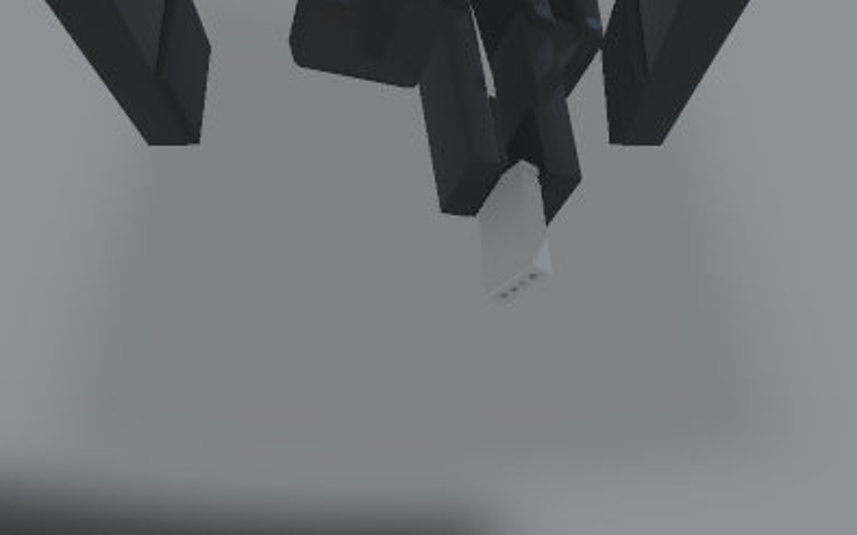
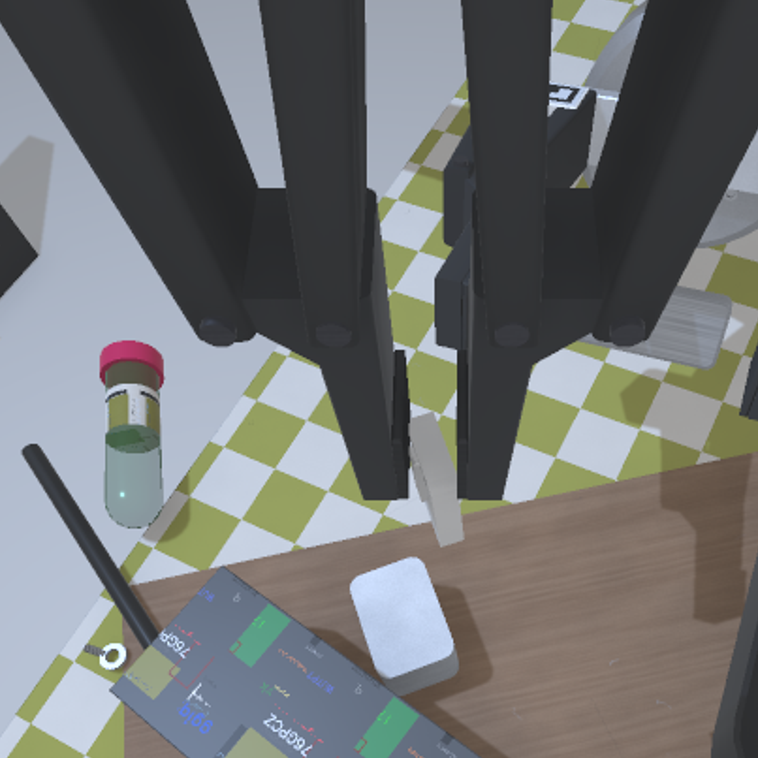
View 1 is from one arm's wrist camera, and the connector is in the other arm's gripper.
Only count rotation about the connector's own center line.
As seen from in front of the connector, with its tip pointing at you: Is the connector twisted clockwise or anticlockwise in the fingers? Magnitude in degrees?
18° clockwise
